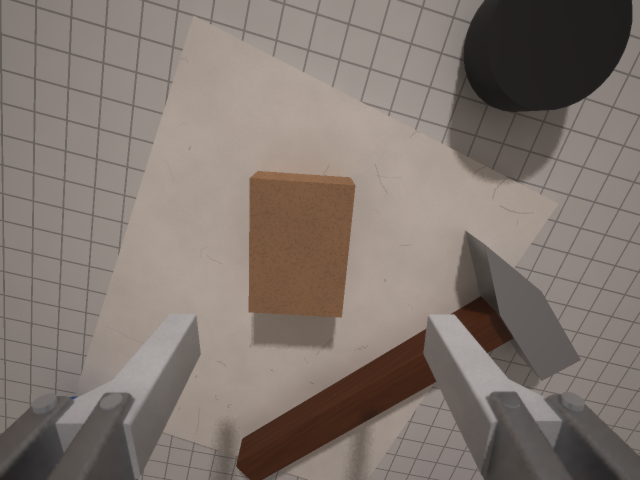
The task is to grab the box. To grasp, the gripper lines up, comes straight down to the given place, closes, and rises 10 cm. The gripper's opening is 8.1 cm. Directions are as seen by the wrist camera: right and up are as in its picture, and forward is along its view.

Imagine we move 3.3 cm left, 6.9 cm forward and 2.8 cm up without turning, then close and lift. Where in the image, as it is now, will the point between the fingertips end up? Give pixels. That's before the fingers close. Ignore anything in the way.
(255, 251)

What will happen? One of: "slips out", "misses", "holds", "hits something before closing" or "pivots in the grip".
hits something before closing
